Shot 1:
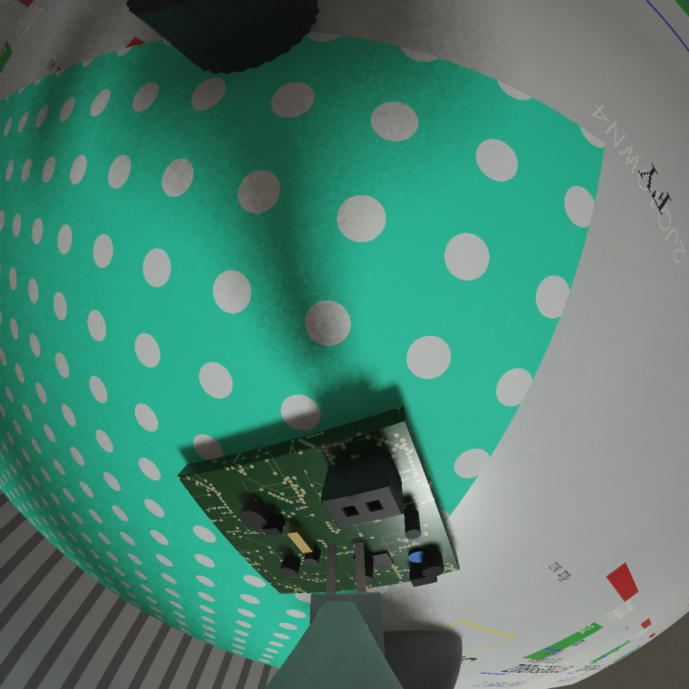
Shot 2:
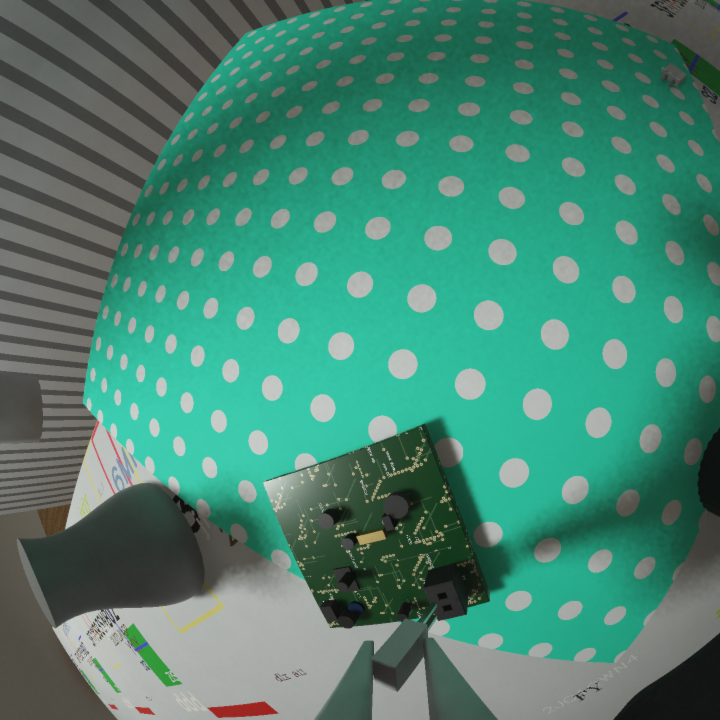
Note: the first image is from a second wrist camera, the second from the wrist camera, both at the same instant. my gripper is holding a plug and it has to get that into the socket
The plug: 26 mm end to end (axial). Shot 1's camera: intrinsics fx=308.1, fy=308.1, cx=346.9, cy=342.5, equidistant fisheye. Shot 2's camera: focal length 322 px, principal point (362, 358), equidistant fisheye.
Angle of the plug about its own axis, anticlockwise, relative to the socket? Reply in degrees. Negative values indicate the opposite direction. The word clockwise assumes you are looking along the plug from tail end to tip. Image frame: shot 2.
-19
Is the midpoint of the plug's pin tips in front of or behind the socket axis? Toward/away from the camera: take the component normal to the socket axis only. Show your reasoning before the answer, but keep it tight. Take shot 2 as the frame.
Shot 2: tip at (434, 610), socket at (445, 602)
Shot 1: tip at (345, 544), socket at (362, 508)
Let g be the gap along the axis, d the offset away from shot 2's camera, and s the offset to the right in shot 2
s ≈ -2.6 mm
In shot 2 it looks 2.6 mm out along the axis: 0.61 g + 0.79 d + 0.02 s = 2.6
In shot 1 it looks -2.5 mm across the axis (right is positive): 1.0 d + 0.03 s = -2.5
Solving: g = 7.5 mm, d = -2.4 mm
So: in front
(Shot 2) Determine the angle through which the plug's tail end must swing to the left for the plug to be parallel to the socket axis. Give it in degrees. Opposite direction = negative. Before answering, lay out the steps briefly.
Tip at (434, 610)
20 mm back along its center line: (398, 659)
If it were straight, that would be at (421, 659)
The difference has a component of 23.5 px to the left
At about 4.37 px/mm, that's 23.5 / 4.37 = 5.4 mm
Its tail end leans asin(5.4 / 20) = 16° that way, so its tip points to the right
So: -16
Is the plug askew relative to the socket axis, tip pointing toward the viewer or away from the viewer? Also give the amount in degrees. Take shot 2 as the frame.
toward, 8 deg
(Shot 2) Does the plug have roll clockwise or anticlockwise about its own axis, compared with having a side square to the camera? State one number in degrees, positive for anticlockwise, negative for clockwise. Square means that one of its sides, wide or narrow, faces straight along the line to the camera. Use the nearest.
+23
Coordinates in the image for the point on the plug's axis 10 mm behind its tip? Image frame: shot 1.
(346, 594)
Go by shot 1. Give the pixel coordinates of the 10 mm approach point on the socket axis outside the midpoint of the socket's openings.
(358, 548)
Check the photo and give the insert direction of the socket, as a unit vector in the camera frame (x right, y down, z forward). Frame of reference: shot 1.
[0.10, -0.27, 0.96]
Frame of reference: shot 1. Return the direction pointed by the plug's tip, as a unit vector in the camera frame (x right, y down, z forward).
[-0.02, -0.53, 0.85]
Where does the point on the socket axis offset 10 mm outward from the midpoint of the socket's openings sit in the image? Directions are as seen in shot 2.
(441, 622)
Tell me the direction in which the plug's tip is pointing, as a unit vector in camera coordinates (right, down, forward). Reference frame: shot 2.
[0.56, -0.03, 0.82]
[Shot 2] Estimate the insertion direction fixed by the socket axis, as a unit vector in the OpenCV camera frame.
[0.32, 0.09, 0.94]
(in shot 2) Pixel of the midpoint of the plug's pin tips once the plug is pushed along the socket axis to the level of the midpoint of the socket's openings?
(437, 595)
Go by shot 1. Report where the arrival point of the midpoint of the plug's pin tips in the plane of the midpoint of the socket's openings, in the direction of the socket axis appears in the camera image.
(349, 516)
